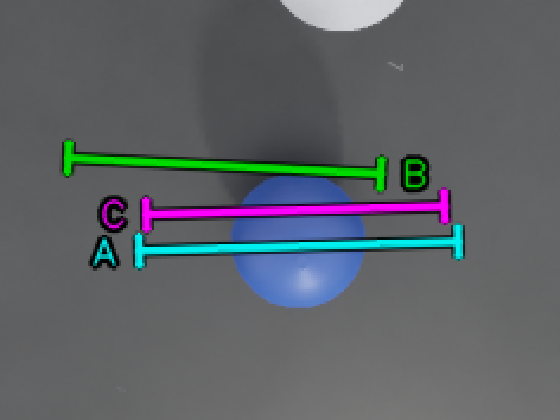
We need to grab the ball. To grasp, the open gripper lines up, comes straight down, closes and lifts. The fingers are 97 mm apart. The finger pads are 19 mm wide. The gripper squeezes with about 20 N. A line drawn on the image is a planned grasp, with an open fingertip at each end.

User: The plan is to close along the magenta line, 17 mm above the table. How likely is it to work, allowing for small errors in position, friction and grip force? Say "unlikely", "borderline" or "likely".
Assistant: likely
